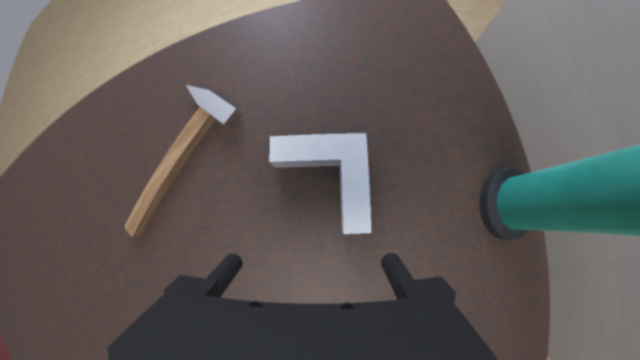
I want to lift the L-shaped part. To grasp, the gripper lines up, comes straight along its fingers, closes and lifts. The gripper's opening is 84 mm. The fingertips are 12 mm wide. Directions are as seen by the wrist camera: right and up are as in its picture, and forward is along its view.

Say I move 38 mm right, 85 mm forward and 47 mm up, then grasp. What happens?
The fingers miss it, and close on air.

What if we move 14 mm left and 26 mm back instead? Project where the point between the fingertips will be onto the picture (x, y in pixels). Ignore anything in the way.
(280, 280)

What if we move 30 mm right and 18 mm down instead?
(360, 290)

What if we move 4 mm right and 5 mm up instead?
(317, 256)

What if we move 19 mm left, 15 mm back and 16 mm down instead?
(276, 299)

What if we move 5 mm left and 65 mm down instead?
(304, 349)

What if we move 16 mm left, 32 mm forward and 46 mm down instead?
(292, 305)

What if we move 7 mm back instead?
(310, 268)

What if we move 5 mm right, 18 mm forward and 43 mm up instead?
(319, 190)
